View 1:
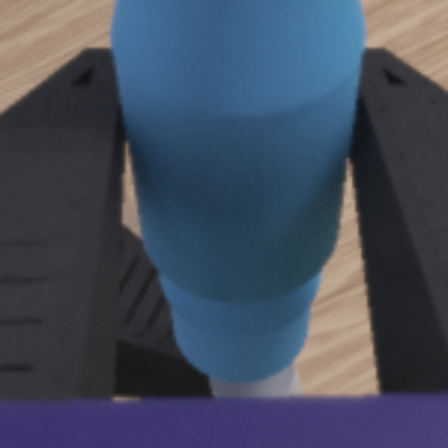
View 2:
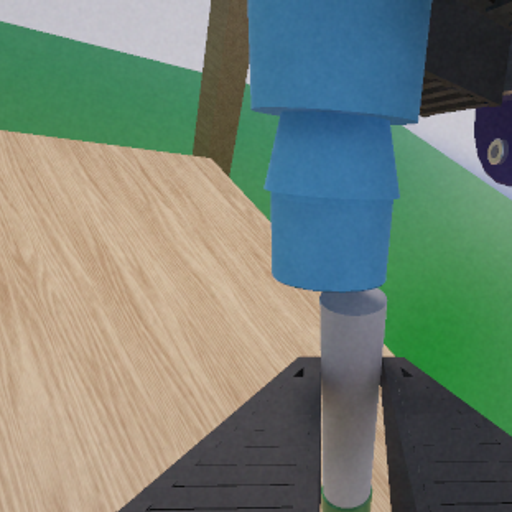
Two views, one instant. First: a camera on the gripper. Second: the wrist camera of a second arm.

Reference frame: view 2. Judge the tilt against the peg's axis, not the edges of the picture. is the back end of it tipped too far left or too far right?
right
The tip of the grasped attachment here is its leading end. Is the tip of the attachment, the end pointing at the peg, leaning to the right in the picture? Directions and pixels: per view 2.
No
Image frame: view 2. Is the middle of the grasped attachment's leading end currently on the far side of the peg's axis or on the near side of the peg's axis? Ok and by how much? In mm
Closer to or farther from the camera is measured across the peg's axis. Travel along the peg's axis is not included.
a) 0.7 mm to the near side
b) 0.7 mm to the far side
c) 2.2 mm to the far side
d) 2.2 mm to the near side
d
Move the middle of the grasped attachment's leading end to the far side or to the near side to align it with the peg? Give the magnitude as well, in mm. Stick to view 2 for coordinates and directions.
2.2 mm to the far side
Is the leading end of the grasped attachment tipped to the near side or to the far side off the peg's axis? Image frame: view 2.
Near side
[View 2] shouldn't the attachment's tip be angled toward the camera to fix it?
no
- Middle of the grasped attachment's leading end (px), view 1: [241, 320]
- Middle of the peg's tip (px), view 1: [251, 370]
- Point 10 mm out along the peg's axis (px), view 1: [236, 325]
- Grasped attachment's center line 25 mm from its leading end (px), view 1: [239, 205]
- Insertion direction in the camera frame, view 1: [0.20, 0.77, 0.60]
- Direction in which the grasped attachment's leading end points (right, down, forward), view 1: [0.01, 0.71, 0.70]
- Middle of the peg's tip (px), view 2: [353, 298]
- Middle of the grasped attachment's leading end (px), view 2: [329, 277]
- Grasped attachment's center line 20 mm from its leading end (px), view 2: [334, 139]
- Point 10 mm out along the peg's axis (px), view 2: [355, 242]
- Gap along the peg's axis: 4.9 mm
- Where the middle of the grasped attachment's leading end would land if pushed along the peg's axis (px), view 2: [329, 304]
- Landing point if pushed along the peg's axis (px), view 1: [248, 342]
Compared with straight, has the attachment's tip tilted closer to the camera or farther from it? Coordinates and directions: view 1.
Farther from the camera.
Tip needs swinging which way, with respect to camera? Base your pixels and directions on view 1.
Toward the camera.
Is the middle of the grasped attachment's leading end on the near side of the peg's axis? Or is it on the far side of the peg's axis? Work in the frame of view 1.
Far side
